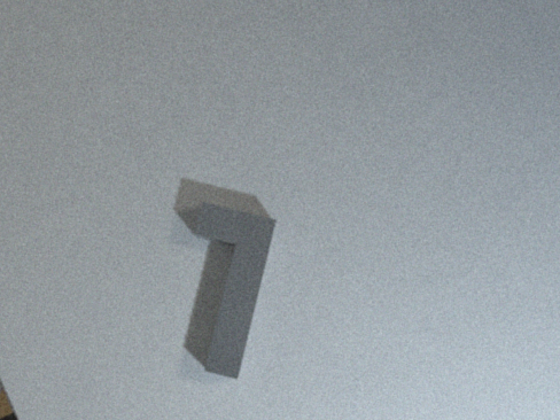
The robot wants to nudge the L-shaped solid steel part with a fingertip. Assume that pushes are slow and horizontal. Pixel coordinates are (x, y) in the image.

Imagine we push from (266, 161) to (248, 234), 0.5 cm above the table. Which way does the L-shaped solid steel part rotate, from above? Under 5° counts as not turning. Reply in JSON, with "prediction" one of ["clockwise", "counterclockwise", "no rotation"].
{"prediction": "no rotation"}
